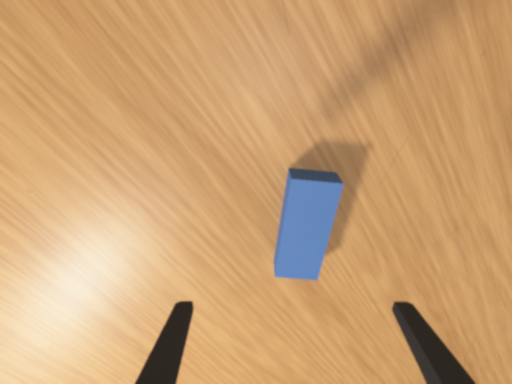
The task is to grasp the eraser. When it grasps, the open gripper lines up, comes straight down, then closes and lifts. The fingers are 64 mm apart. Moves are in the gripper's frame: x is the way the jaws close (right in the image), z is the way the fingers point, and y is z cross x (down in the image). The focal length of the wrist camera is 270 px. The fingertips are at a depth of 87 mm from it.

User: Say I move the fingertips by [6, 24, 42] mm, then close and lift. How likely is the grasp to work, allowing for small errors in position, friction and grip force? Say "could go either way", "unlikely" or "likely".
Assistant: could go either way
